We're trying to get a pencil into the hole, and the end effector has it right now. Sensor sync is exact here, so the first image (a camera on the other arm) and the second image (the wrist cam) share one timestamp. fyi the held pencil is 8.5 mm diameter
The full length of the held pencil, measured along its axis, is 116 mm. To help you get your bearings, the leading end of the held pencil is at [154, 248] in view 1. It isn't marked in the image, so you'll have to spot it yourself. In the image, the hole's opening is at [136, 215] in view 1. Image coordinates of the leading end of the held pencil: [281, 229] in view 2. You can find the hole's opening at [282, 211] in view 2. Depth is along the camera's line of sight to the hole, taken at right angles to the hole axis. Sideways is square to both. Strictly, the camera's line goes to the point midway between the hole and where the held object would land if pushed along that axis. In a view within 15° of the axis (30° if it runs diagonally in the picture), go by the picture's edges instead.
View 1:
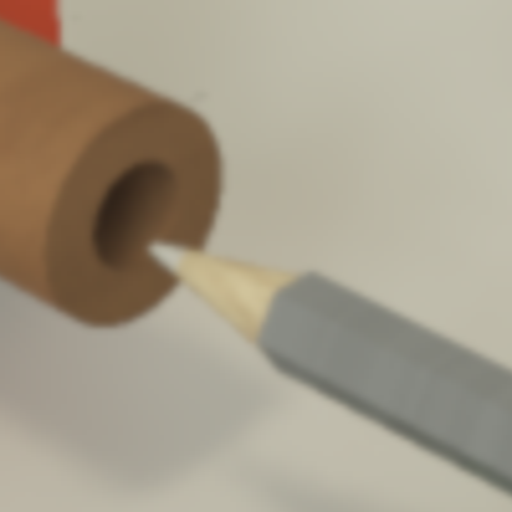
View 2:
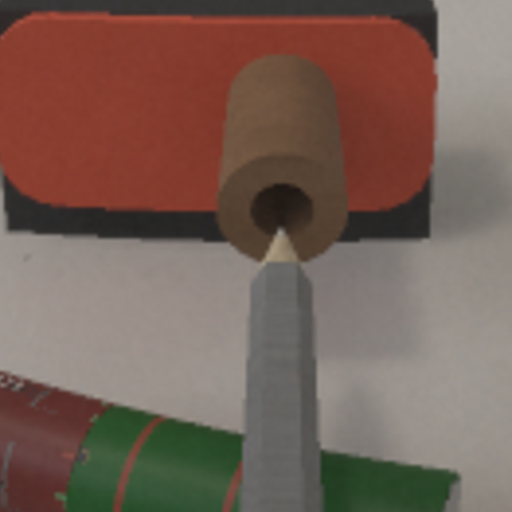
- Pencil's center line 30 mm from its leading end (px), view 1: [426, 388]
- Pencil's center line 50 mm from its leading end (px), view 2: [281, 432]
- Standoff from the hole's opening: 2.2 mm
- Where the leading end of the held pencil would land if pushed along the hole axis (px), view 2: [281, 223]
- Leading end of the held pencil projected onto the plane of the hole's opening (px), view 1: [136, 238]
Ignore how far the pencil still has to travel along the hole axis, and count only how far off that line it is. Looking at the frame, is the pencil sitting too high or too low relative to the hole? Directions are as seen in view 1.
Too low
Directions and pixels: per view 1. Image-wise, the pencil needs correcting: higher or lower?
Higher
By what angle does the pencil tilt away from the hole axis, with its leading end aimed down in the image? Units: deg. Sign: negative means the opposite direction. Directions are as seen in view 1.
0
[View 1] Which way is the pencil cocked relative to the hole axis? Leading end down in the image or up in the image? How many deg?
0°
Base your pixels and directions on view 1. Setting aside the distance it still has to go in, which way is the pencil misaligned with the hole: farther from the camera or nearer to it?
Farther
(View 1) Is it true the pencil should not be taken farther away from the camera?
Yes
